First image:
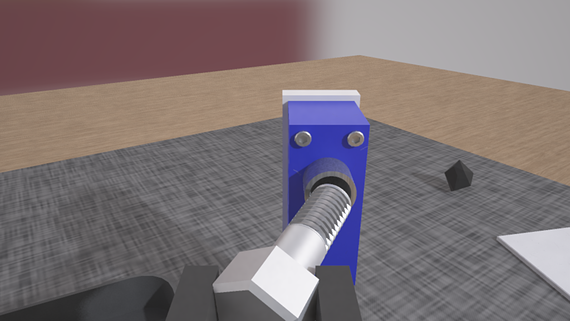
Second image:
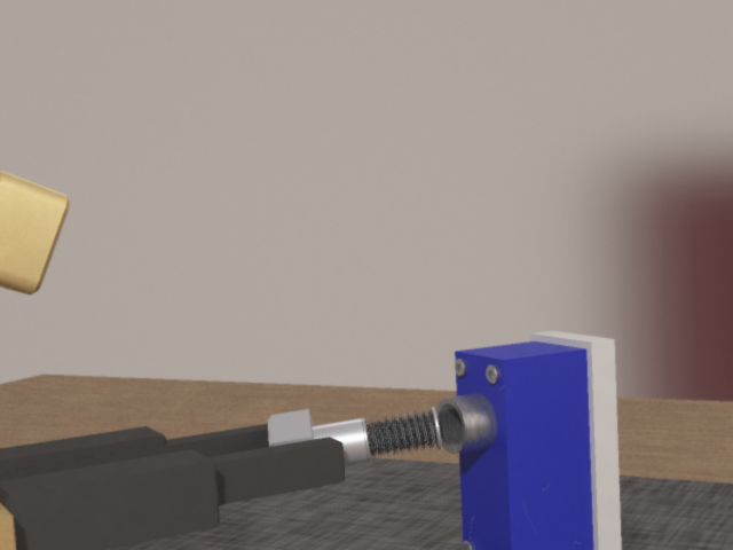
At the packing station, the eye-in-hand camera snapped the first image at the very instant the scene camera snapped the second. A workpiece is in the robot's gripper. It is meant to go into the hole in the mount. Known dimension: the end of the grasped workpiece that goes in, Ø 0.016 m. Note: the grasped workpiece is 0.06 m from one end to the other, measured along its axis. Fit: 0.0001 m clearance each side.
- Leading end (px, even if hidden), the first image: (331, 201)
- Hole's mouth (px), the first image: (330, 194)
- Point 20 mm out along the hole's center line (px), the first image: (337, 222)
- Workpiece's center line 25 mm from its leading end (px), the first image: (305, 242)
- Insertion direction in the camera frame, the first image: [0.00, -0.40, 0.92]
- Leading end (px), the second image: (438, 427)
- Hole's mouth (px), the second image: (449, 426)
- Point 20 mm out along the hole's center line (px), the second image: (401, 433)
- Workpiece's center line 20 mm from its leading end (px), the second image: (383, 436)
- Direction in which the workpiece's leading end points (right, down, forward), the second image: [0.99, -0.16, 0.02]
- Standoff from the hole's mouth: 4.9 mm
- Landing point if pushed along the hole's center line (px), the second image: (449, 425)
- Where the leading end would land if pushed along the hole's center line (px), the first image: (330, 194)
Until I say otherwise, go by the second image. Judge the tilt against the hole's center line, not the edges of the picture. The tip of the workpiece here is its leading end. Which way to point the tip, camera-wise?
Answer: Away from the camera.
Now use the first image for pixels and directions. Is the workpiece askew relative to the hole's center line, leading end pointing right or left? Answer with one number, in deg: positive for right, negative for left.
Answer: +27
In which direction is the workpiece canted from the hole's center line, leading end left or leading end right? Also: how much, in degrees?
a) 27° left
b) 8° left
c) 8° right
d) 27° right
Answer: d
